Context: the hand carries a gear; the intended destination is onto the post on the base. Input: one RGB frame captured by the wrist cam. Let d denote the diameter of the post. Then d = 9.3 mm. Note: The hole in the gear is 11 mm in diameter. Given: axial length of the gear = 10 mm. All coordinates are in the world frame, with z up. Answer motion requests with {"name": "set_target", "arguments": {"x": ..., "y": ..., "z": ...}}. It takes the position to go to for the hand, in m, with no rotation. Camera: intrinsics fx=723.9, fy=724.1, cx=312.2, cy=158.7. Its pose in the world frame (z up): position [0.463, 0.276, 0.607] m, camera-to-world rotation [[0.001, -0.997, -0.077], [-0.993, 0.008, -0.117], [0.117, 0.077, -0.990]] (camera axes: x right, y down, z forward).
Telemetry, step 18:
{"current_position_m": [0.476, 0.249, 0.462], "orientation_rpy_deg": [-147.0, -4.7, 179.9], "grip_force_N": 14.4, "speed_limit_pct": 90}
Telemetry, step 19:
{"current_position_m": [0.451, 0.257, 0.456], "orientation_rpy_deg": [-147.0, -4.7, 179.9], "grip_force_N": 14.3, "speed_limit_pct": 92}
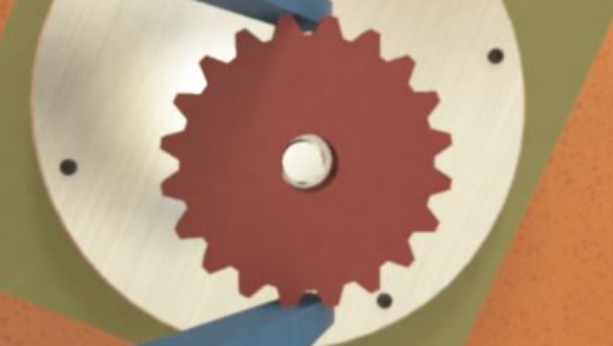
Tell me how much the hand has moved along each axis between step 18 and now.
[-0.025, 0.008, -0.006]
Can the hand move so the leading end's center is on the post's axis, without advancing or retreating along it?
{"name": "set_target", "arguments": {"x": 0.451, "y": 0.257, "z": 0.456}}
